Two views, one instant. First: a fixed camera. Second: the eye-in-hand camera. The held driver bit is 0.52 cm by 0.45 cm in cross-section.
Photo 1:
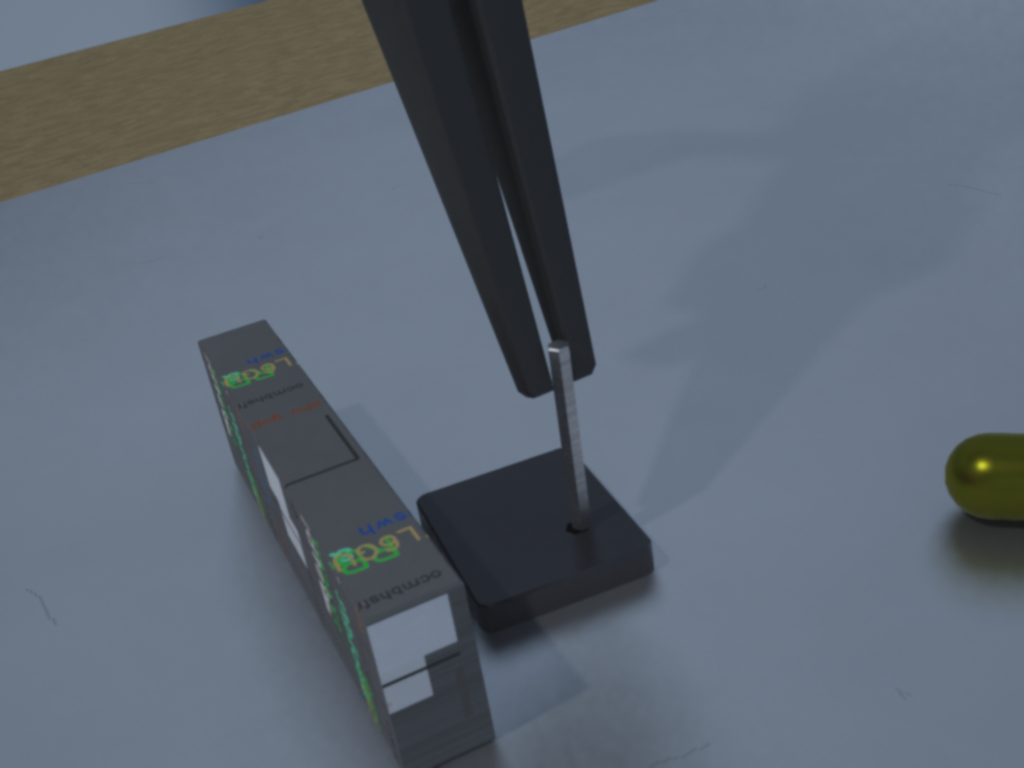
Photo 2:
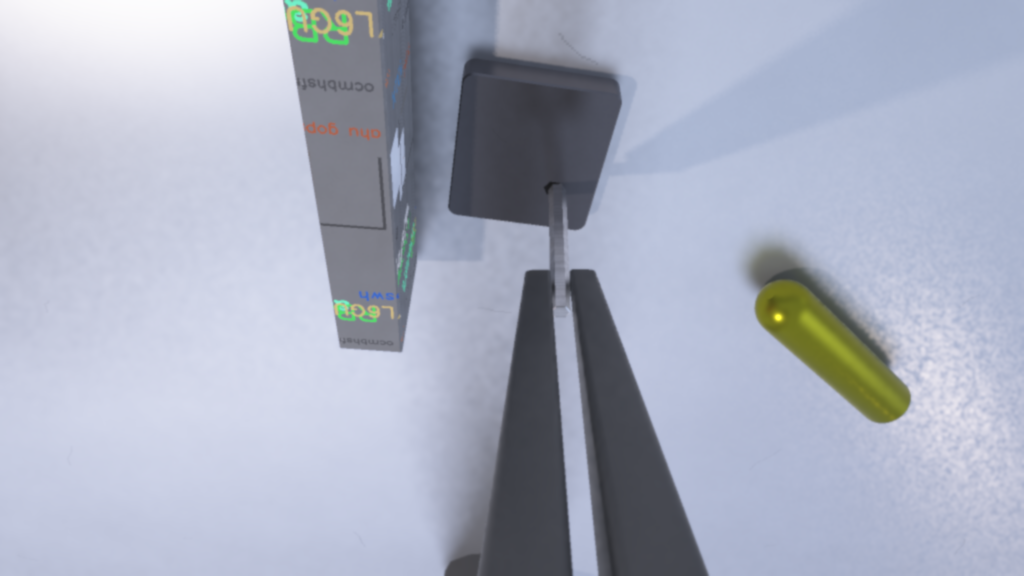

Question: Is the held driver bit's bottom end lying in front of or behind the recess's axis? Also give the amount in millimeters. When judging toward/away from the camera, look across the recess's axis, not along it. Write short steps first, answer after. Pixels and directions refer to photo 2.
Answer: Photo 2: tip at (557, 189), recess at (553, 188)
Photo 1: tip at (581, 524), recess at (577, 527)
Let g be the gap along the axis, d the offset away from photo 2's camera, and s the offset to the right in photo 2
s ≈ 1.2 mm
In photo 2 it looks 0.3 mm out along the axis: 0.63 g + 0.78 d = 0.3
In photo 1 it looks 0.4 mm out along the axis: 0.8 g - 0.51 d + 0.31 s = 0.4
Solving: g = 0.2 mm, d = 0.2 mm
So: Behind, 0.2 mm

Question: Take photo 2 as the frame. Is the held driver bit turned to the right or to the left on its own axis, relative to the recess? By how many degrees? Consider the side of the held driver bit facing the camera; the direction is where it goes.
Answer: Left, 10°
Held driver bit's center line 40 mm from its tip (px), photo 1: (562, 377)
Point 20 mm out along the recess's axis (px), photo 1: (566, 456)
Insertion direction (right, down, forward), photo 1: [0.14, 0.86, 0.50]
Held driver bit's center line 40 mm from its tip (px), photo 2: (560, 288)
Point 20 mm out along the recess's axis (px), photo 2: (553, 234)
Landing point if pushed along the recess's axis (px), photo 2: (557, 189)
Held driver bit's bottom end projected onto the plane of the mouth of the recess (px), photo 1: (581, 525)
